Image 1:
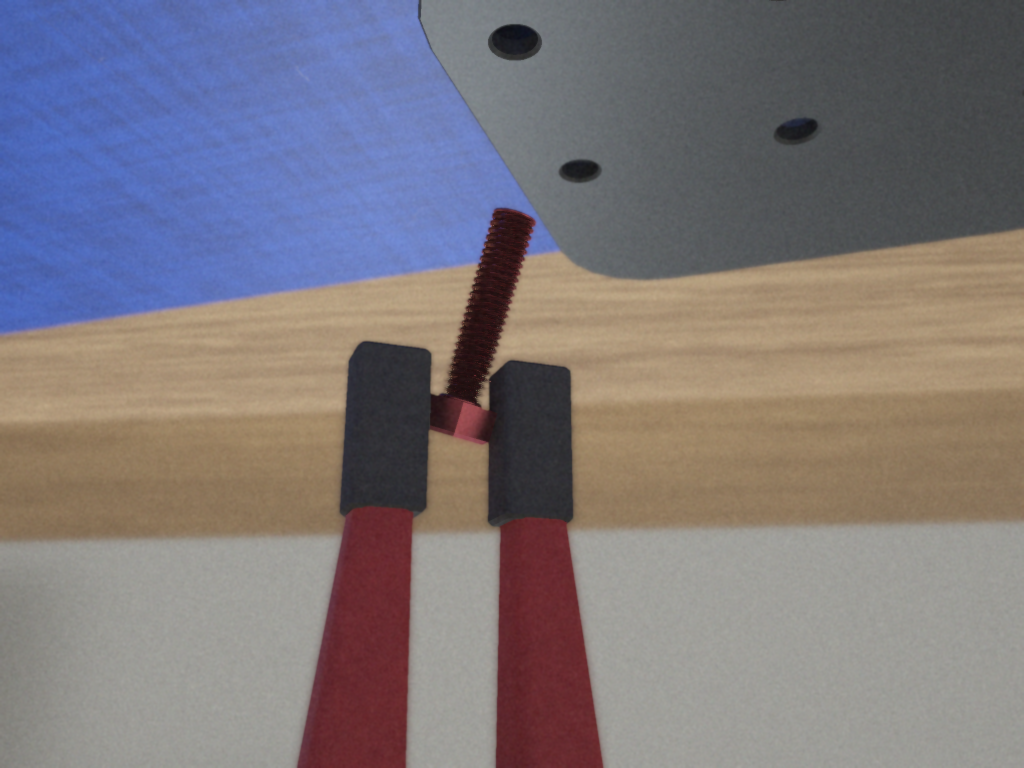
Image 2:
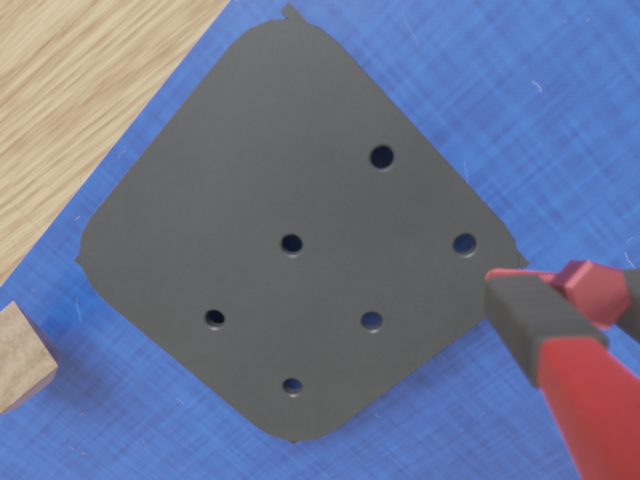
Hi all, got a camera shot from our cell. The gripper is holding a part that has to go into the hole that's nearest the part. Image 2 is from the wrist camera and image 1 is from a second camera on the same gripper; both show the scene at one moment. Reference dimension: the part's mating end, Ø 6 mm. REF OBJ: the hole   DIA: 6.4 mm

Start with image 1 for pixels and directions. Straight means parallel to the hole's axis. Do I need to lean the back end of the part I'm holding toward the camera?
Yes.
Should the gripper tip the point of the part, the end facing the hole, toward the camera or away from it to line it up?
Away from it
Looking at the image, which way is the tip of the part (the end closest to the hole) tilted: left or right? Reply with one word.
right
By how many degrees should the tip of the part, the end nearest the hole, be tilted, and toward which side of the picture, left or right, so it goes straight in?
16° to the left
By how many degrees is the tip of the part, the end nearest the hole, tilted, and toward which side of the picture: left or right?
16° to the right
